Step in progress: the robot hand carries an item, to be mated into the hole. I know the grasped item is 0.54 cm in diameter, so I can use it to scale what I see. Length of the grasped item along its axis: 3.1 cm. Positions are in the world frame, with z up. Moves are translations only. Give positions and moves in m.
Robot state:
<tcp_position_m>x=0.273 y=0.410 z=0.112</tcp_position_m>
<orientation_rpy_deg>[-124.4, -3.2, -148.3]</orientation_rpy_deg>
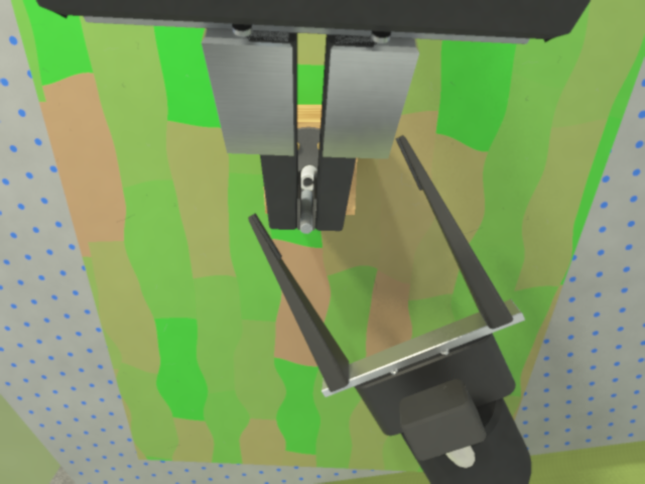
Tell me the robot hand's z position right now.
0.112
